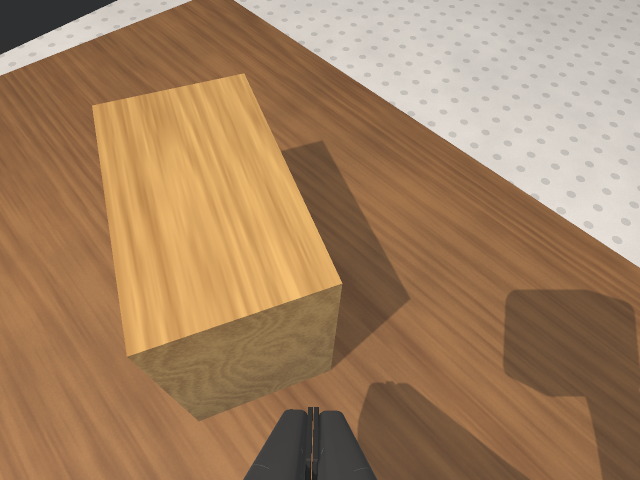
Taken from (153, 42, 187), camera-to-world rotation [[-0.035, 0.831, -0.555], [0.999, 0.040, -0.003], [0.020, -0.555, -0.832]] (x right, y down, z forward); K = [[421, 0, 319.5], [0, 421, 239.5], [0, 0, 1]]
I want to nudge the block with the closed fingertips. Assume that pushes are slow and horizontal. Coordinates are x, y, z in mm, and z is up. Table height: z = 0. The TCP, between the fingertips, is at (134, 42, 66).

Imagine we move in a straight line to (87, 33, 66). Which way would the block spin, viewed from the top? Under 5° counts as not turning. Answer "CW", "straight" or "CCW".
CCW
